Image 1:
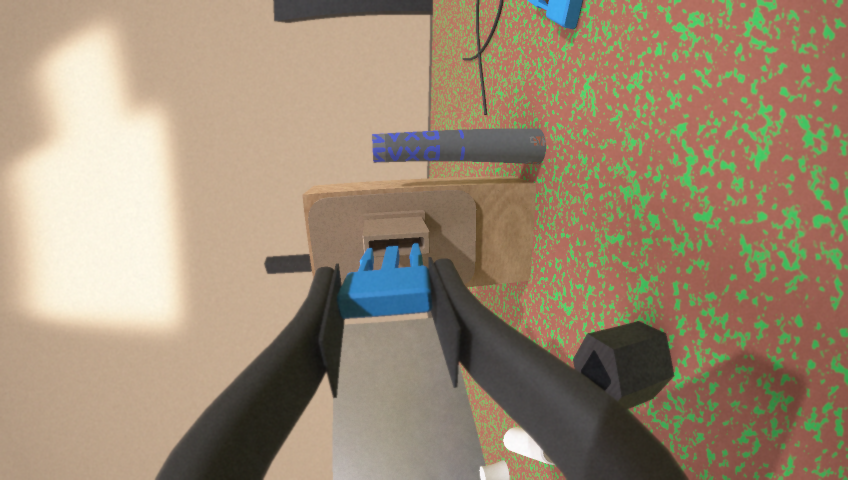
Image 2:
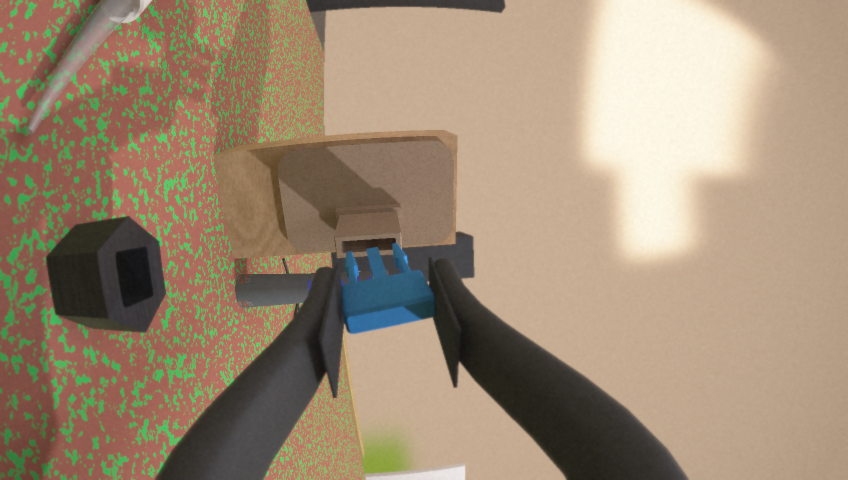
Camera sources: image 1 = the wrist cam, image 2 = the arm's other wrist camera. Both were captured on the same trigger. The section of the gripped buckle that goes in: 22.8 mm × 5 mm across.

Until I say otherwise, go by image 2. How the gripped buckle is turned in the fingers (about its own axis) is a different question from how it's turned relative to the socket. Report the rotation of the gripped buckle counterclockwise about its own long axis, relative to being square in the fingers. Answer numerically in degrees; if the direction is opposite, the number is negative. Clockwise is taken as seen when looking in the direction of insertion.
4
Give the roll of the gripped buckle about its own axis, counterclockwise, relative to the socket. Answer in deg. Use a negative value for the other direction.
4
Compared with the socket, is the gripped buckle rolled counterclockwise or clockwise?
counterclockwise
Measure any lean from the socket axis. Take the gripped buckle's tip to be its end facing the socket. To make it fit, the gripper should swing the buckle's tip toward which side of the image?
Right
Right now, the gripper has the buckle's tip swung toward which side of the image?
Left
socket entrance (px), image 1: (396,244)
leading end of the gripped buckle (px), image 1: (393,251)
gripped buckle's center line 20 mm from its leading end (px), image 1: (389,271)
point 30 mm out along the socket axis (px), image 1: (402,272)
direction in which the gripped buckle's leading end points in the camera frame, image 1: [-0.02, -0.31, 0.95]
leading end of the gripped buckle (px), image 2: (372,253)
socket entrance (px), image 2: (368,245)
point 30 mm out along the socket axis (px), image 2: (367,282)
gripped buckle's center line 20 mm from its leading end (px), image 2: (379,277)
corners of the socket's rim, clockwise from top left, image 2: (339,241), (395,237), (396,249), (341,253)
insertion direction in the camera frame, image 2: [-0.14, -0.39, 0.91]
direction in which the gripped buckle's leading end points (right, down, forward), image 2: [-0.25, -0.38, 0.89]
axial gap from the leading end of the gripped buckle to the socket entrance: 7.9 mm
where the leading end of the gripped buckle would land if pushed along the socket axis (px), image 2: (372,244)
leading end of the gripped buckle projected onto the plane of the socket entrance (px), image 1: (392,245)
